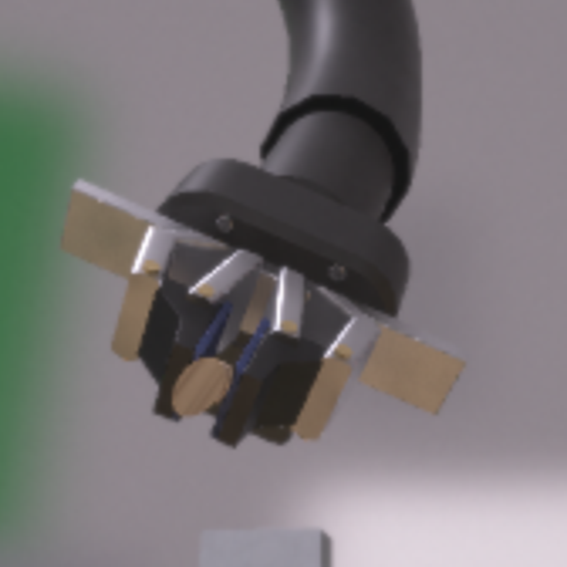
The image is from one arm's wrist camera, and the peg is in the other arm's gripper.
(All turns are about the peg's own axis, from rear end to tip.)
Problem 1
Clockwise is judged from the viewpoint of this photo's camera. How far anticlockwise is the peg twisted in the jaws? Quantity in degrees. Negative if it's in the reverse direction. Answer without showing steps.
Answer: -12
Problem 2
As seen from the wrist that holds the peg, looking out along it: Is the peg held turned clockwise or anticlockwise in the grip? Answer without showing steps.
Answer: anticlockwise
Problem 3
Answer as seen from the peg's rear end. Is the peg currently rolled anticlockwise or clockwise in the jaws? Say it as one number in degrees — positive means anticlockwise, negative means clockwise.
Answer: 12
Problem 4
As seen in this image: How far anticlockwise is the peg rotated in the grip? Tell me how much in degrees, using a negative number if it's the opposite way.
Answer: -12
